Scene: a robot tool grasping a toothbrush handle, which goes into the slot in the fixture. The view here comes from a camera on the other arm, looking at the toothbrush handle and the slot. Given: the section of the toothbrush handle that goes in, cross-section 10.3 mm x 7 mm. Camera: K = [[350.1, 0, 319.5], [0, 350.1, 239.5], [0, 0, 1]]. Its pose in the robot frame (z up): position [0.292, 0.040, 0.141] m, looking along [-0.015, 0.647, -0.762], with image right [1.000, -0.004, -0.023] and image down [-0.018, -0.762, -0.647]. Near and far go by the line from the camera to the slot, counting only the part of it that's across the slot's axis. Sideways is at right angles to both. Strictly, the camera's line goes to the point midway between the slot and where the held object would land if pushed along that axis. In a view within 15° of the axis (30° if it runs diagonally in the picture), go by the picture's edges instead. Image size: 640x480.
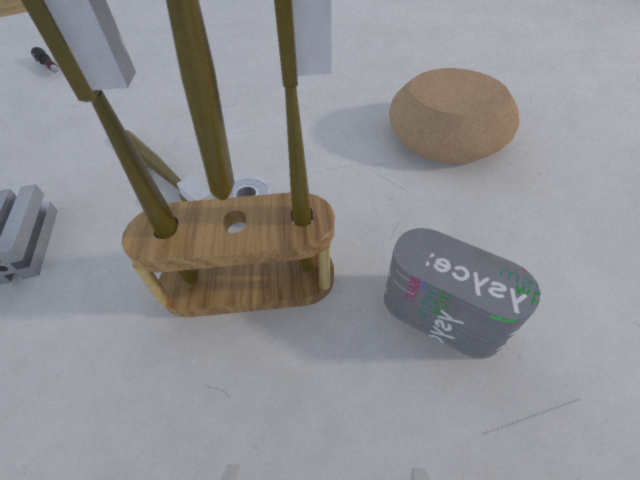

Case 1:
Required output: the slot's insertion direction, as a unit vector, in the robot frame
[0.00, 0.00, -1.00]
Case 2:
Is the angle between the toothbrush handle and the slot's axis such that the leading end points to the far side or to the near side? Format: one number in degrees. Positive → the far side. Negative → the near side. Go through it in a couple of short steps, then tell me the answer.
If it were straight, the toothbrush handle would be seen about 50° from end-on
It's seen about 46° from end-on
Its top leans 50 - 46 = 4° to the near side, so its leading end points to the far side
Answer: 4
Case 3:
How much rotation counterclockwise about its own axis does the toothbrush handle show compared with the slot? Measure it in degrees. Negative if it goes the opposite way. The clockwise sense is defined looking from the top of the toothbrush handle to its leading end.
-21
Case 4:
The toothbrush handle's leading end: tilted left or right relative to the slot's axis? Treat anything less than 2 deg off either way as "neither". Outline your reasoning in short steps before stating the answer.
Leading end at (224, 194)
50 mm back along its center line: (193, 49)
If it were straight, that would be at (177, 45)
The difference has a component of 13.4 px right
At about 4.15 px/mm, that's 13.4 / 4.15 = 3.2 mm
Its top leans asin(3.2 / 50) = 4° that way, so its leading end points left
Answer: left
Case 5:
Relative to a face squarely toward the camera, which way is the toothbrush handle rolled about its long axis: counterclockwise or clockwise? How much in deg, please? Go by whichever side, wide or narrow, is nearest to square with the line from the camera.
33 deg clockwise
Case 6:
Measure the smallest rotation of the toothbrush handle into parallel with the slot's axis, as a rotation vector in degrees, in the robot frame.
[-3, -5, 0]
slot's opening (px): (234, 221)
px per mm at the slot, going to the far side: 1.8
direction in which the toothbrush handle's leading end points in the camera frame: [-0.06, 0.61, 0.79]
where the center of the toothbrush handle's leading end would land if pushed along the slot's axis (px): (232, 221)
